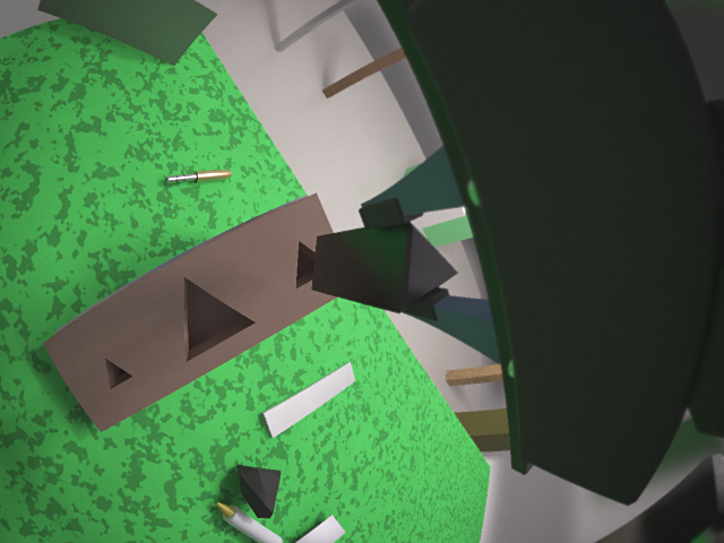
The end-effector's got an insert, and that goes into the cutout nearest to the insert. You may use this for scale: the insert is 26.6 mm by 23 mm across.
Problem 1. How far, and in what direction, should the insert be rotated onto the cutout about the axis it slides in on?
2 degrees counterclockwise
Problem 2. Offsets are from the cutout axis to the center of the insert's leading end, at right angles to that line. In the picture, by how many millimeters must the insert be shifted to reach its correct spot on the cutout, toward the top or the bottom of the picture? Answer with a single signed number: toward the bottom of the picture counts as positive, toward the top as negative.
+1.4 mm
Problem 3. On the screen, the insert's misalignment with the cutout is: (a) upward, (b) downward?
(a) upward
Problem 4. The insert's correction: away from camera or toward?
Toward the camera.
